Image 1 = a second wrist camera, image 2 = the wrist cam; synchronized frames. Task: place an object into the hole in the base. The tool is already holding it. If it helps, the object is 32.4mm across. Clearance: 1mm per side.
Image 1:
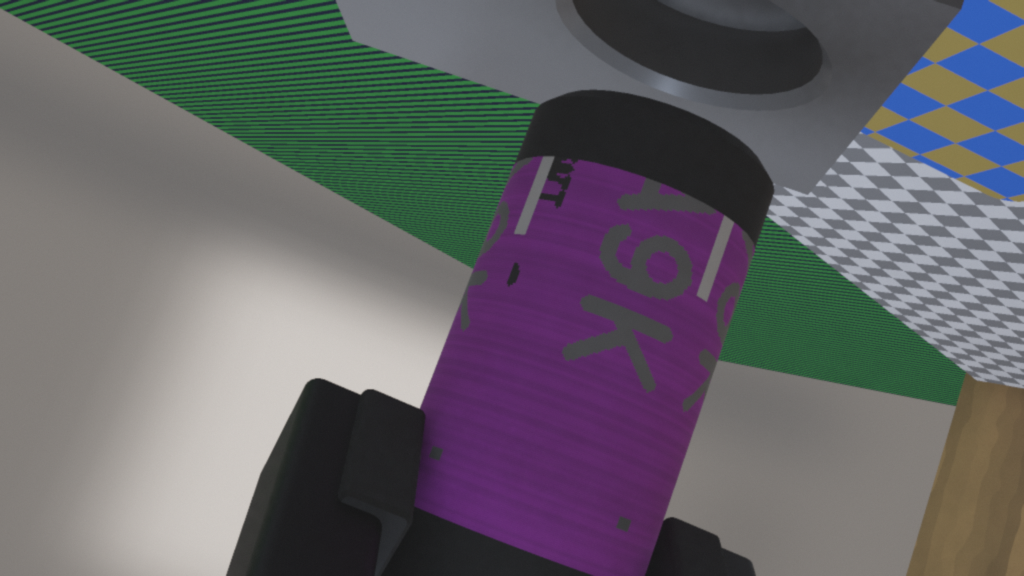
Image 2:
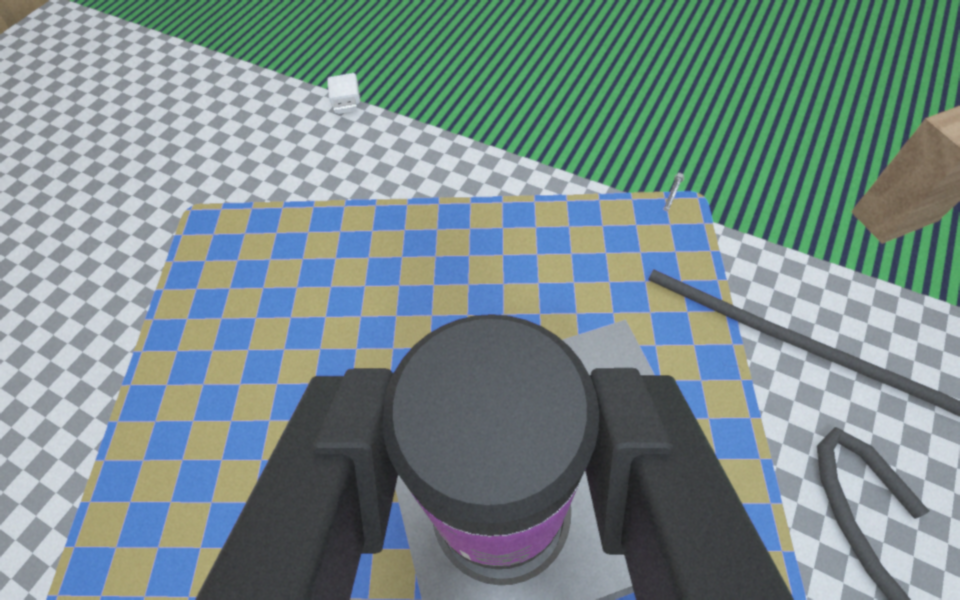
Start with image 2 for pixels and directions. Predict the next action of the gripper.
It's lined up and straight, so guide it straight in.

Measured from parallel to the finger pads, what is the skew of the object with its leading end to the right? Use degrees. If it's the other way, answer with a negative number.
2
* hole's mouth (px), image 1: x=689, y=42
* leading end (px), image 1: x=656, y=143
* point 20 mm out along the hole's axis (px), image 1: x=639, y=179
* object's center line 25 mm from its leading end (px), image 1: x=591, y=322
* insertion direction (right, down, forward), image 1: [0.35, -0.92, 0.17]
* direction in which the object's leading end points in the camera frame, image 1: [0.35, -0.92, 0.17]
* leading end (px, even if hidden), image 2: x=498, y=498
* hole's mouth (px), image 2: x=501, y=507
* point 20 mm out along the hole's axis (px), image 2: x=499, y=491
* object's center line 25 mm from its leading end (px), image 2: x=496, y=473
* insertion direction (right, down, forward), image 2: [0.05, 0.51, 0.86]
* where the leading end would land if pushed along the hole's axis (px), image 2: x=500, y=509
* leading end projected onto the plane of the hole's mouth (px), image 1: x=693, y=42
